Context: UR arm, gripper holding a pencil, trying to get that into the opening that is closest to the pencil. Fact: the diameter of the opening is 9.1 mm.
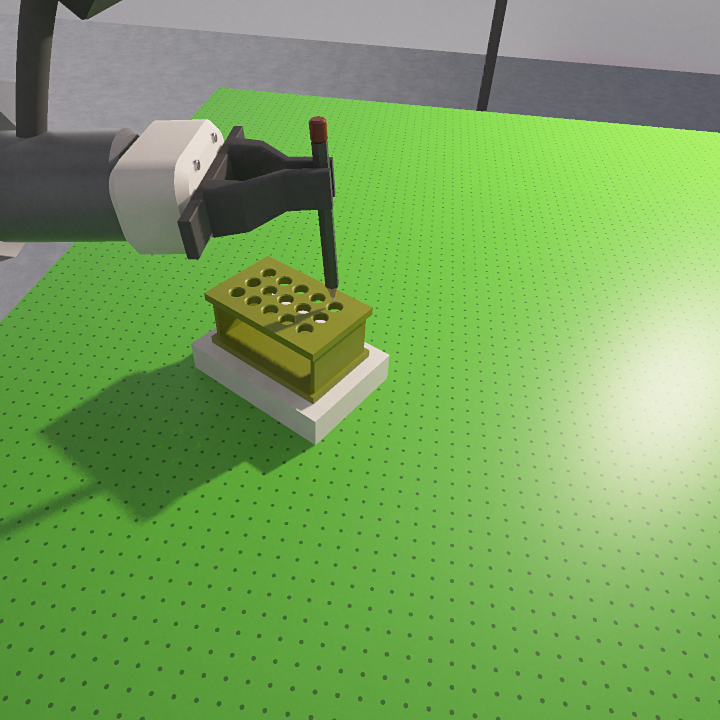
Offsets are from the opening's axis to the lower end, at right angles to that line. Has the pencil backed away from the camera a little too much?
Yes

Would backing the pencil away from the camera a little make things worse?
Yes

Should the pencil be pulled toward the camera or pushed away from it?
pulled

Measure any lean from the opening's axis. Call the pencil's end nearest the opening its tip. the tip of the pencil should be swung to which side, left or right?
left
